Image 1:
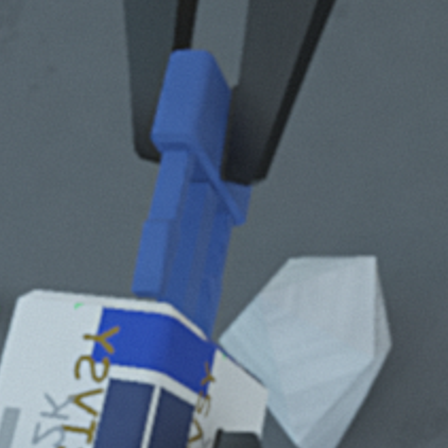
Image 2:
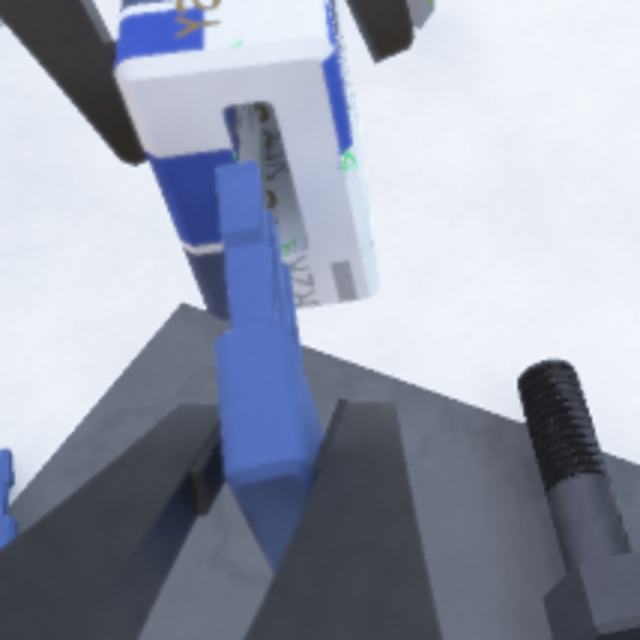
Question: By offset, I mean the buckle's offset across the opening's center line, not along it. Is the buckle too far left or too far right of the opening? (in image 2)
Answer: left
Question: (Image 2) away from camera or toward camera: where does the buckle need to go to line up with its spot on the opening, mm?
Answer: toward camera, 3.2 mm
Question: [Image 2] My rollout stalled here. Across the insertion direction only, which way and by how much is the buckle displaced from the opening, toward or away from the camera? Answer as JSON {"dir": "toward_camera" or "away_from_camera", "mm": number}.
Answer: {"dir": "away_from_camera", "mm": 3.2}
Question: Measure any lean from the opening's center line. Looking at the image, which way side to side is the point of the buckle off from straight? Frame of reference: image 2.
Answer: Left
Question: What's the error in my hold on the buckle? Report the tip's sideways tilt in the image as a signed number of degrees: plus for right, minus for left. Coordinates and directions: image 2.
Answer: -3°
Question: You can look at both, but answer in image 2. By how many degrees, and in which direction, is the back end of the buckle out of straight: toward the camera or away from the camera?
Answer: 4°, away from the camera
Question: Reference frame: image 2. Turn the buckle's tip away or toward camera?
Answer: away
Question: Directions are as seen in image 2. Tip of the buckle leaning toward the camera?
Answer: Yes
